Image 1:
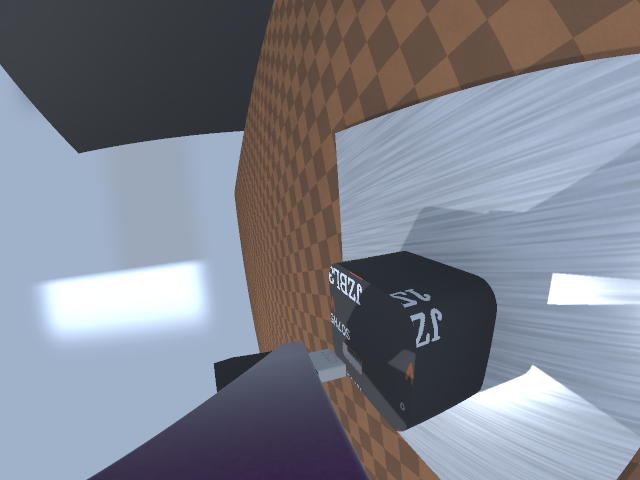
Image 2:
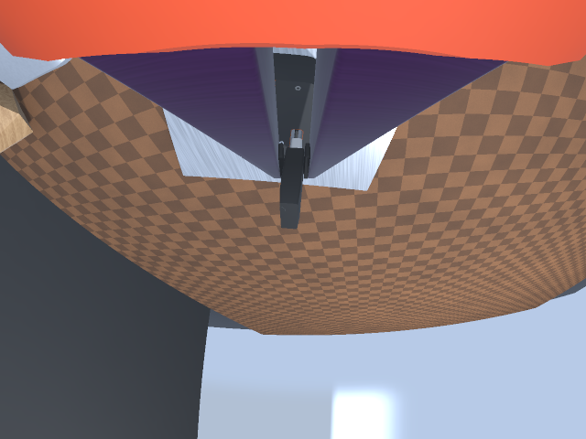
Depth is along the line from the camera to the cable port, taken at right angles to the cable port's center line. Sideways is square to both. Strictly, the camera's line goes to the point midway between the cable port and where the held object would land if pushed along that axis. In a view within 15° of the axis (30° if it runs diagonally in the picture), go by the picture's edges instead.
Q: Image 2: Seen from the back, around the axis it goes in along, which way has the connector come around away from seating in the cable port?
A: Counterclockwise
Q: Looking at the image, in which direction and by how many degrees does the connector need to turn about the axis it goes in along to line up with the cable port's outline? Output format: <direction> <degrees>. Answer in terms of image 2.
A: clockwise 5
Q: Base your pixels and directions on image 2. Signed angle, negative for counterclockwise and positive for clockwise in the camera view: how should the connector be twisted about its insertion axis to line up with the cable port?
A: 5°
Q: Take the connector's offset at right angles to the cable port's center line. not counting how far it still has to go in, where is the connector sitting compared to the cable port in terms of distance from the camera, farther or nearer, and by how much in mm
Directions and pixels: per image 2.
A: farther, 1 mm
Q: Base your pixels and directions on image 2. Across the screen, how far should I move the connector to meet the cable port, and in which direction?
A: 1 mm to the left
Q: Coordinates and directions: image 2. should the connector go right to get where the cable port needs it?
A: no
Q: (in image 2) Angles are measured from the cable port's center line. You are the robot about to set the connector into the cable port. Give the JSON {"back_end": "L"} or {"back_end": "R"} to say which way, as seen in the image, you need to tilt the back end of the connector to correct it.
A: {"back_end": "R"}
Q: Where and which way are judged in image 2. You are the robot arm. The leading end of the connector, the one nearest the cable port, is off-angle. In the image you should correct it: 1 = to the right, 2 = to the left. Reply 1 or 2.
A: 2
